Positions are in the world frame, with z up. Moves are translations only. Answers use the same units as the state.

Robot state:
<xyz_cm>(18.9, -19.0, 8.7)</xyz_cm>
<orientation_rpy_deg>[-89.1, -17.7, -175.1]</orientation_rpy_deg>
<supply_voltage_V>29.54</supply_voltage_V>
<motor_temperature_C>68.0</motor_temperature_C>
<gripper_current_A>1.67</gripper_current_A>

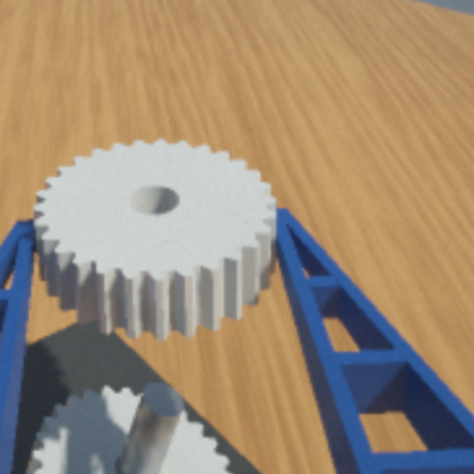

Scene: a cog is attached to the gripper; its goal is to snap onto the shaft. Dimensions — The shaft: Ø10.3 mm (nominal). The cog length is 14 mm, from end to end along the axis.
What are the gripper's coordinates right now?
(18.9, -19.0, 8.7)
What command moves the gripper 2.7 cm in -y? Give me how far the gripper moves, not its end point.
(0.0, -2.7, 0.0)
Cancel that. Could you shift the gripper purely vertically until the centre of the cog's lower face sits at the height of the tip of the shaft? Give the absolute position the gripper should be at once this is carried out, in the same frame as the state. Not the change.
(18.9, -19.0, 4.8)
